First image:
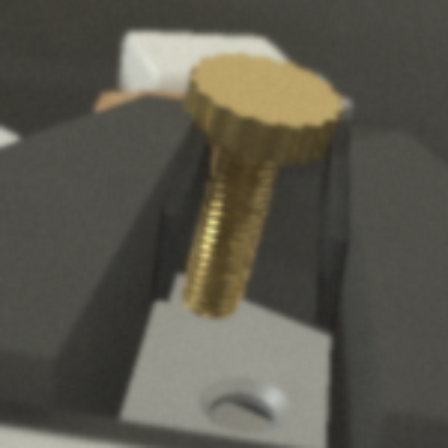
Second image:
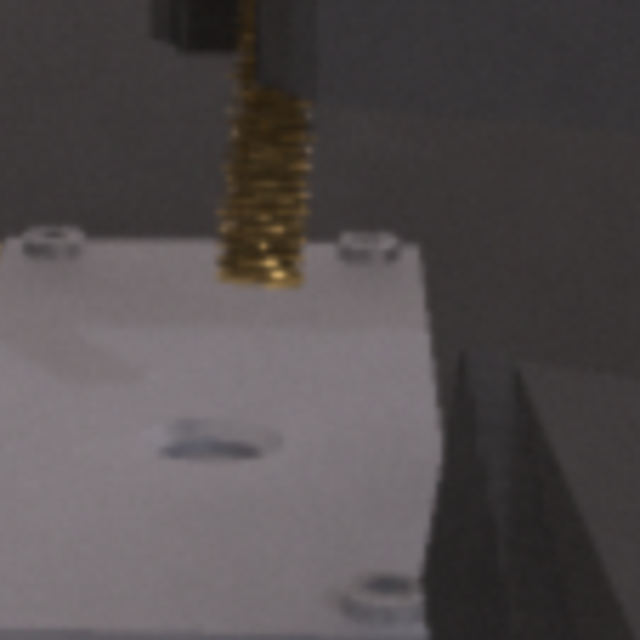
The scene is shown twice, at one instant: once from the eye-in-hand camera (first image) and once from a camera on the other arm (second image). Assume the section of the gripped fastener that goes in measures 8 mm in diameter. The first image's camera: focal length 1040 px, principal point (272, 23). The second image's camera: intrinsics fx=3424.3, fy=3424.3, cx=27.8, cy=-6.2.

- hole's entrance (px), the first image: (244, 403)
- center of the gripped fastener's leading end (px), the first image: (209, 302)
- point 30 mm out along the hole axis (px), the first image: (274, 204)
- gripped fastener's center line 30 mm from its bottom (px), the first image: (262, 105)
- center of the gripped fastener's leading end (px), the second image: (259, 282)
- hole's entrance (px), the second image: (210, 439)
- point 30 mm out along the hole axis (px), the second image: (212, 98)
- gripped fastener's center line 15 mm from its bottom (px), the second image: (271, 104)
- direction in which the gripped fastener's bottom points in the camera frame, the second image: [-0.07, 1.00, 0.02]
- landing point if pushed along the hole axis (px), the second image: (257, 458)
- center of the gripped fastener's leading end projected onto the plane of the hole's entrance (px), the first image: (196, 402)
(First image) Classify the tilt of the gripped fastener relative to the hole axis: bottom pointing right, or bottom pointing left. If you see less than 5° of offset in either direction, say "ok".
left
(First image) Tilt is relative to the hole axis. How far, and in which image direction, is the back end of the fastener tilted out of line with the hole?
6° to the right
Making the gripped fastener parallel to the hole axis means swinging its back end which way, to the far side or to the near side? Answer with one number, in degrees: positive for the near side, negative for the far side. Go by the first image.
-7
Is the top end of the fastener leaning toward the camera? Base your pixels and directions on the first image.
Yes
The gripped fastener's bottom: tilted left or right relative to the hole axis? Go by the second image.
left
